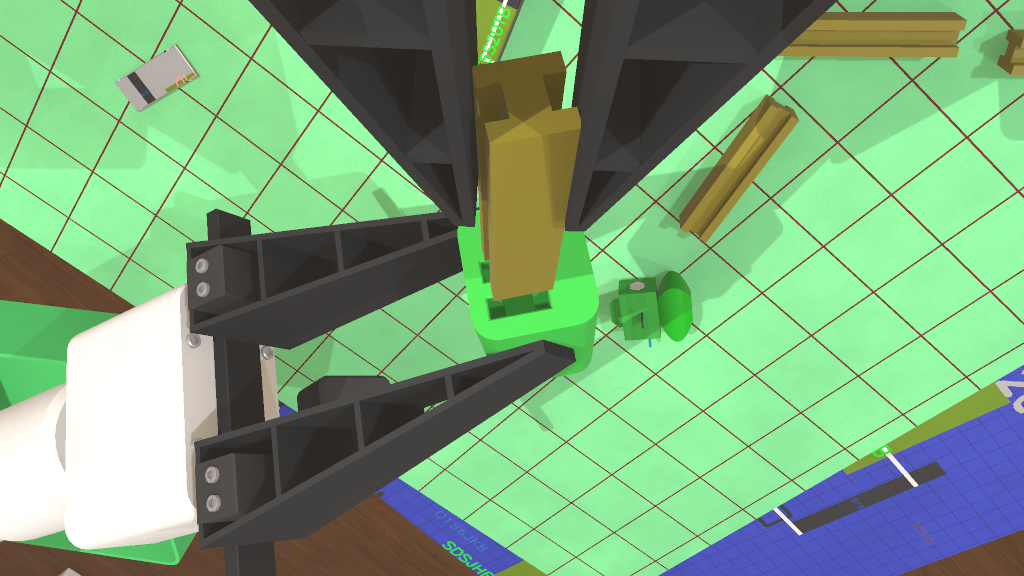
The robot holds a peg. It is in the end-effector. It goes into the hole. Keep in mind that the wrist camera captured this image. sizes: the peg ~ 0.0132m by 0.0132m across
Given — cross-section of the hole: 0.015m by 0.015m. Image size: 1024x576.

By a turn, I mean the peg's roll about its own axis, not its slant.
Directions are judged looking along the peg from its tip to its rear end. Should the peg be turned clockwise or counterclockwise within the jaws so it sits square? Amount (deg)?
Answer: Counterclockwise, 15°
